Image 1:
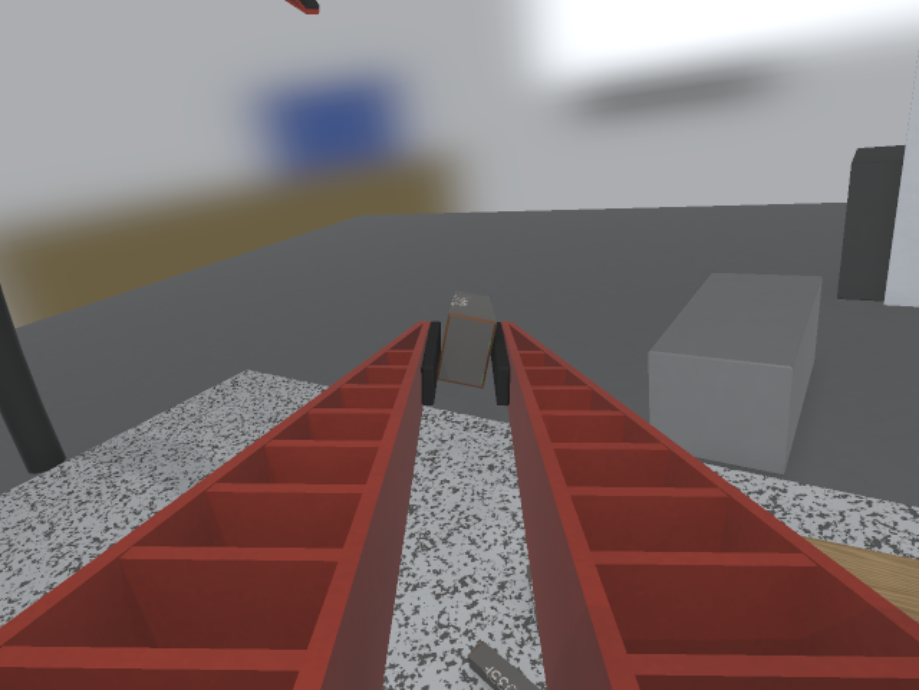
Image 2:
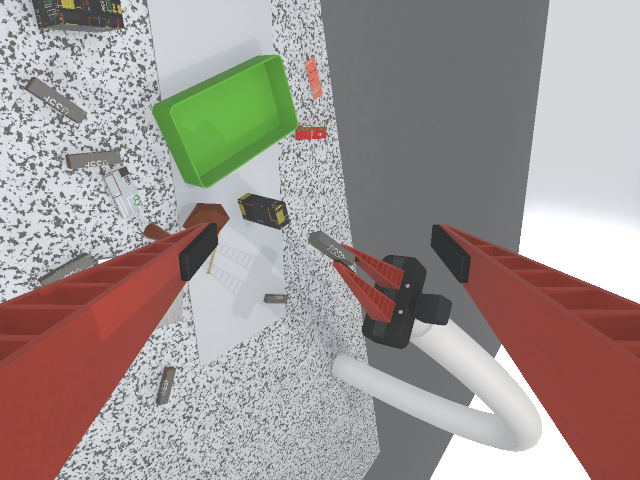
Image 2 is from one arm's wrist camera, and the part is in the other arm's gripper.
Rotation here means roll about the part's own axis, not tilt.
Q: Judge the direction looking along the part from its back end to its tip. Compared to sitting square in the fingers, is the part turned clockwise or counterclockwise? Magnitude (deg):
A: clockwise, 10.6°
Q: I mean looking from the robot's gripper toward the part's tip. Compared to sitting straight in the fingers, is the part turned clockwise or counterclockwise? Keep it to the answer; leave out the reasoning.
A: clockwise
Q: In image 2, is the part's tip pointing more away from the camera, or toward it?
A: toward
